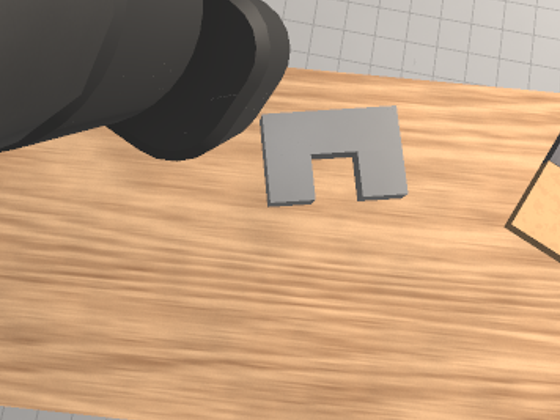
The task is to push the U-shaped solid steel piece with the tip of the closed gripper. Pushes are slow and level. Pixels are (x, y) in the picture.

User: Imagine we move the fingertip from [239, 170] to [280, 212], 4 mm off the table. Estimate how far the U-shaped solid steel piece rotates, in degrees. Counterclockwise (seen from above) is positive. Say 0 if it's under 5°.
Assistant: 23
